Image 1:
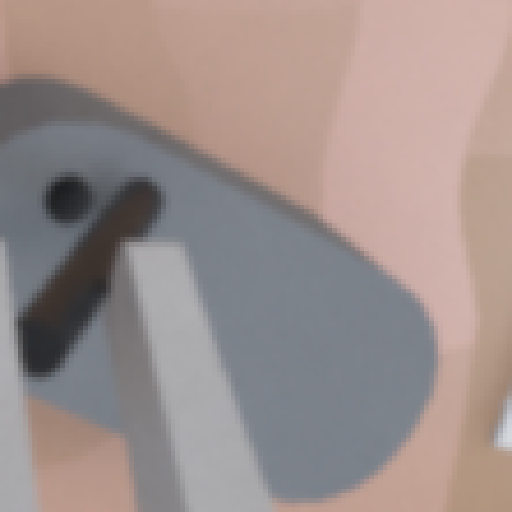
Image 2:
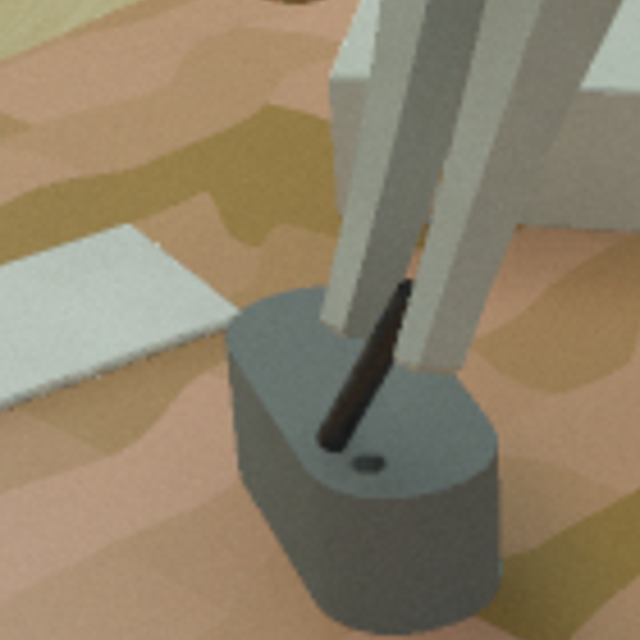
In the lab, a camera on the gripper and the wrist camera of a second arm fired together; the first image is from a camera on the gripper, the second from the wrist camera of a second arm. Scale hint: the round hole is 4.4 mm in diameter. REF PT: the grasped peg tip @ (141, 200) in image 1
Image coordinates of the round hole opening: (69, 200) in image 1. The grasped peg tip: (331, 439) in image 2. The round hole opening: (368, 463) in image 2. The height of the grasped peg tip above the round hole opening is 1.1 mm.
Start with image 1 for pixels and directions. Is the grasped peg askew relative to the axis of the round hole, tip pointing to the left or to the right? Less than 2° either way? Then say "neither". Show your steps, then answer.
Tip at (141, 200)
20 mm back along its center line: (72, 296)
If it were straight, that would be at (213, 284)
The difference has a component of 130.4 px to the left
At about 13.97 px/mm, that's 130.4 / 13.97 = 9.3 mm
Its tail end leans asin(9.3 / 20) = 28° that way, so its tip points to the right
So: Right
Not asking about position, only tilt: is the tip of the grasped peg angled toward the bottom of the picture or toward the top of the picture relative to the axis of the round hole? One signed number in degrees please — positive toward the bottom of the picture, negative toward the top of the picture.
-5
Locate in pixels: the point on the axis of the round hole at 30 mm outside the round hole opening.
(162, 341)
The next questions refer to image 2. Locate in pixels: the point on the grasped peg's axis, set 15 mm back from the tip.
(373, 364)
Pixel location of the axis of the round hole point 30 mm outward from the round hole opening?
(355, 250)
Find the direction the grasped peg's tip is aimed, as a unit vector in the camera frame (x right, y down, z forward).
[-0.43, 0.56, 0.71]
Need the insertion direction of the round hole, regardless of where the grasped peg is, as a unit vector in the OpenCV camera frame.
[-0.01, 0.80, 0.60]
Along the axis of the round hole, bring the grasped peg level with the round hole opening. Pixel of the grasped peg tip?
(331, 447)
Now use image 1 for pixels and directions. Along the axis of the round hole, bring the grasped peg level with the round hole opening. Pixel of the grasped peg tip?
(137, 196)
